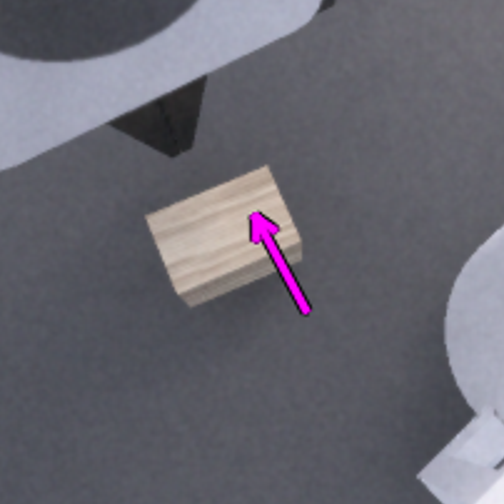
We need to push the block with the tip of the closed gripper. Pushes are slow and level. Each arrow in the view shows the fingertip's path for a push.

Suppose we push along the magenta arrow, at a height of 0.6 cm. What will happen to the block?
It slides, and turns counterclockwise by about 35° (seen from above).
